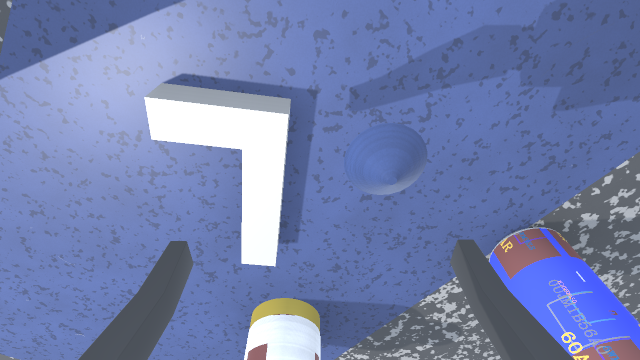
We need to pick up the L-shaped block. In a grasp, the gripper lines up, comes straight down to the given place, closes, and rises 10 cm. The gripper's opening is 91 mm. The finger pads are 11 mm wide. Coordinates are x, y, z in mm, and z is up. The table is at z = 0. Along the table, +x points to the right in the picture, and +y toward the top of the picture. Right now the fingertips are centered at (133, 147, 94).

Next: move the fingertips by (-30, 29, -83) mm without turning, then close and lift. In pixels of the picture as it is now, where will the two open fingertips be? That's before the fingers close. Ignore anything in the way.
(170, 91) and (351, 91)

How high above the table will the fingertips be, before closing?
11 mm

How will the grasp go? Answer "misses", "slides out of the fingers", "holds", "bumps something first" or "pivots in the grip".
bumps something first

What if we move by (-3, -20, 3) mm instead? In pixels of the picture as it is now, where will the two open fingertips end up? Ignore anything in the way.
(191, 296) and (436, 294)

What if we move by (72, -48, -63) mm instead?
(364, 229) and (518, 228)
